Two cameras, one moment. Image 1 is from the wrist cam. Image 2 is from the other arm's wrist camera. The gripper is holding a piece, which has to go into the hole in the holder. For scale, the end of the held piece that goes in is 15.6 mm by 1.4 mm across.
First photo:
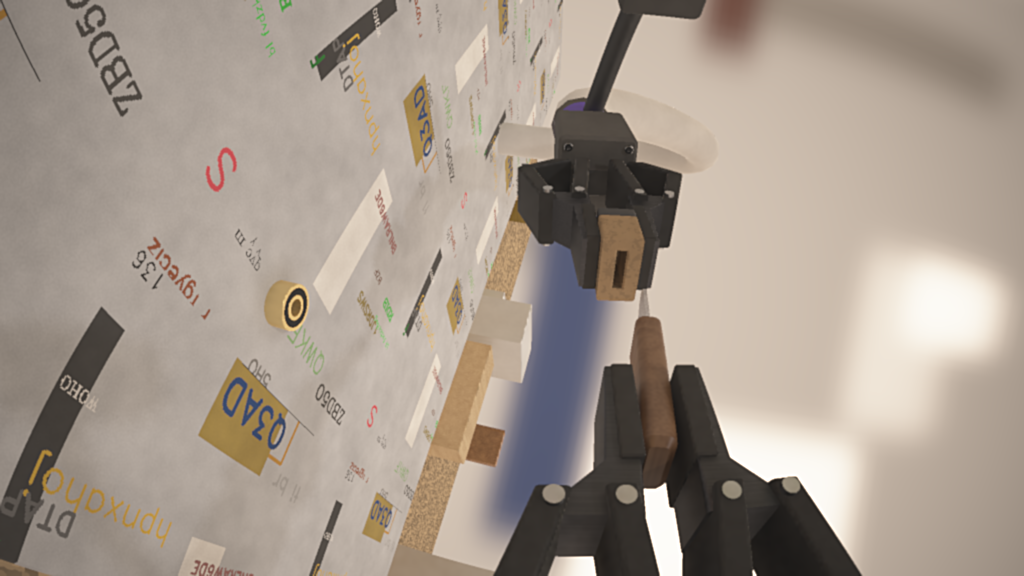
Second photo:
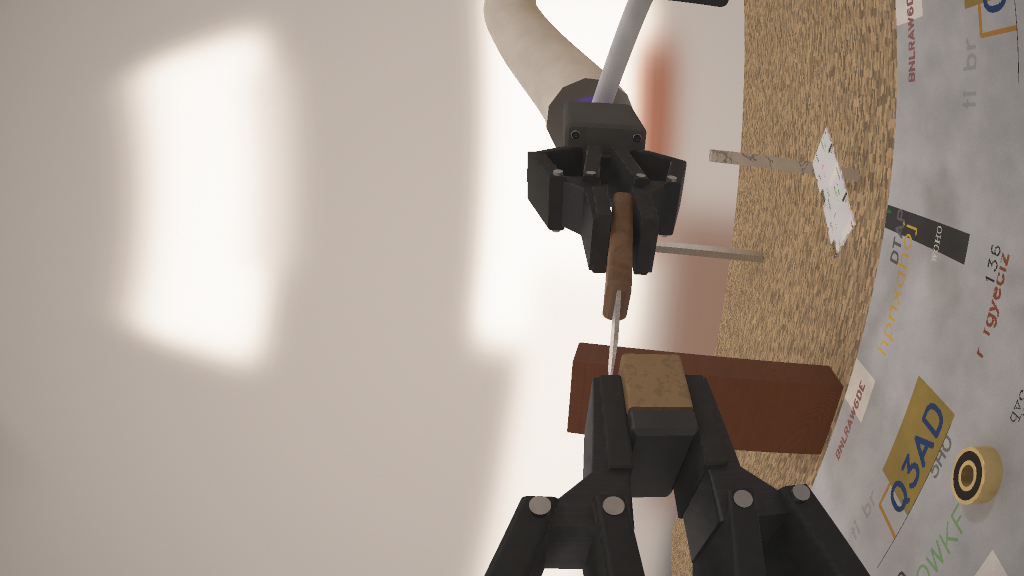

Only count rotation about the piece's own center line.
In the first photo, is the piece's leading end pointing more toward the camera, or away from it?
away
